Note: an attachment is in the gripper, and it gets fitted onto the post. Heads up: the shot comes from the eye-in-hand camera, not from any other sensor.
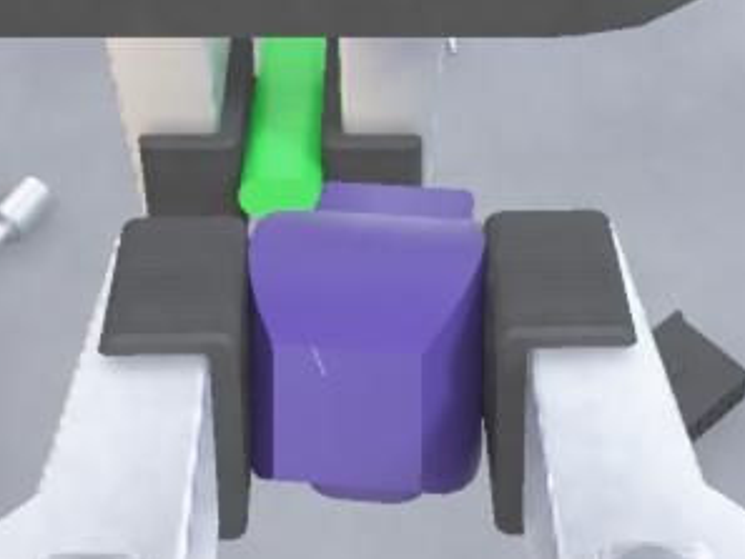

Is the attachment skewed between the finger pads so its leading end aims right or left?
right
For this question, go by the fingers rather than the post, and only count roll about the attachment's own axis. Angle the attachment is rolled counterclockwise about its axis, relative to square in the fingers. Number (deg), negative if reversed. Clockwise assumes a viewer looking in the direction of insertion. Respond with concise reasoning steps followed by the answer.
Across its leading end, its midline runs from (322, 233) to (473, 242)
Square in the fingers, that would run from (322, 234) to (473, 241)
So it's rolled about 1° clockwise
Answer: -1
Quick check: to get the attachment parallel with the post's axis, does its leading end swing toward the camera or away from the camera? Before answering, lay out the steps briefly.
Leading end at (397, 238)
30 mm back along its center line: (348, 413)
If it were straight, that would be at (395, 490)
The difference has a component of 64.7 px toward the camera
At about 10.3 px/mm, that's 64.7 / 10.3 = 6.3 mm
Its tail end leans asin(6.3 / 30) = 12° that way, so its leading end points away from the camera
Answer: toward
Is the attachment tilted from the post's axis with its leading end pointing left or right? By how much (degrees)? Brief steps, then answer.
Leading end at (397, 238)
30 mm back along its center line: (348, 413)
If it were straight, that would be at (395, 490)
The difference has a component of 52.5 px left
At about 13.46 px/mm, that's 52.5 / 13.46 = 3.9 mm
Its tail end leans asin(3.9 / 30) = 7° that way, so its leading end points right
Answer: 7° right
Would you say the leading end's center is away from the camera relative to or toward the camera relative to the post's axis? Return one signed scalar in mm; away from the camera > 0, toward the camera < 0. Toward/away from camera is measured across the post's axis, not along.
-5.5
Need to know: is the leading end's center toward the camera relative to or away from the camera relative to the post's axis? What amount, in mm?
5.5 mm toward
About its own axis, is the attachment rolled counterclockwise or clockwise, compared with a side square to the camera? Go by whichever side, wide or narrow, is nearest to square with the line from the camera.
counterclockwise
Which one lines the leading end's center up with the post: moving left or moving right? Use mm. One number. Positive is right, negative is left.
-11.3
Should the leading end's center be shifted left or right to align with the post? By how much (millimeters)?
11.3 mm left
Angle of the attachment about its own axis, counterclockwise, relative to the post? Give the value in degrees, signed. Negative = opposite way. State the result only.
0
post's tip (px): (279, 198)
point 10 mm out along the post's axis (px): (272, 263)
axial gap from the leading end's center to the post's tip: 12.4 mm
